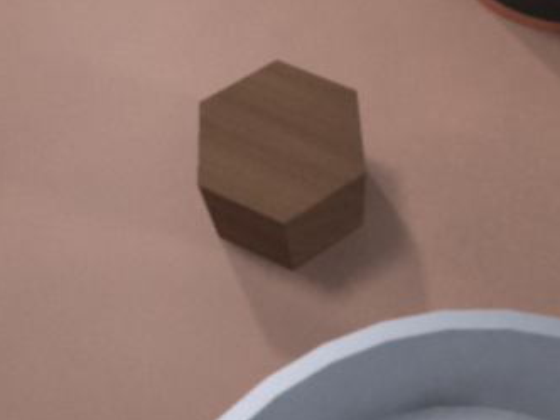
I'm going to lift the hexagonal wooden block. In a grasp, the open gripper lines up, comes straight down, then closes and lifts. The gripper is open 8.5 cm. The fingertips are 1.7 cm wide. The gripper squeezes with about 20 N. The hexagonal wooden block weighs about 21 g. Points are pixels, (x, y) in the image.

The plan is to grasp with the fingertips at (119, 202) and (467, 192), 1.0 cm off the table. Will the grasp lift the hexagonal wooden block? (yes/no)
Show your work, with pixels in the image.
Way in: clear.
The fingers overlap it by 2.0 cm from their tips.
Width at the pads: 3.7 cm
Once gripped, the pads press on it head-on.
Weight: about 21 g
Center of mass: (285, 166), 0.7 cm horizontally from the middle of where it's gripped
The pads can hold that.
Answer: yes
